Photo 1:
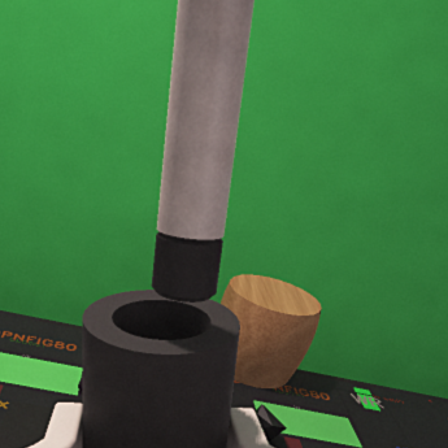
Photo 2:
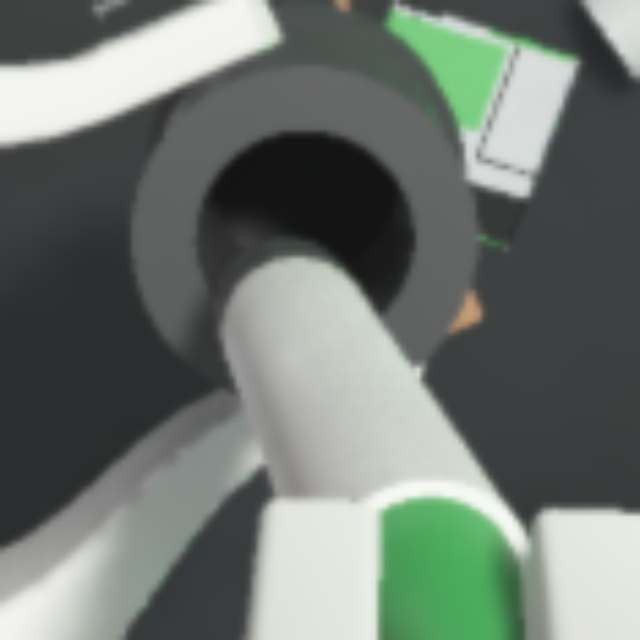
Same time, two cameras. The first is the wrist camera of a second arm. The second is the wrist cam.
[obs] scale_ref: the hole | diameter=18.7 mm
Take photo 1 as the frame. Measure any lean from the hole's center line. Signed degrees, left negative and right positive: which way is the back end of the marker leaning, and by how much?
+2°
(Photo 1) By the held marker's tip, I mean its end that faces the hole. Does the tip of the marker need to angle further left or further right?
Further right
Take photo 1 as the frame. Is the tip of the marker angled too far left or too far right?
Too far left
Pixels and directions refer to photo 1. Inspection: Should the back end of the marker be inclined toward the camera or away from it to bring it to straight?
The back end should be inclined 5° toward the camera.
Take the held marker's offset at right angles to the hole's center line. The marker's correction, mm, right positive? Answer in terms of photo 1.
-3.7 mm
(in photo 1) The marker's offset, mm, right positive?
3.7 mm
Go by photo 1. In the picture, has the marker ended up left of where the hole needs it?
No
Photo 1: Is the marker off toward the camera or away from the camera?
toward the camera
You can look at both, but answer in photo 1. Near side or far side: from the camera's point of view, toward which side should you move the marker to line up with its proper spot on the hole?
Far side
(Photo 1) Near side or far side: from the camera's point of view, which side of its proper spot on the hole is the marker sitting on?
Near side
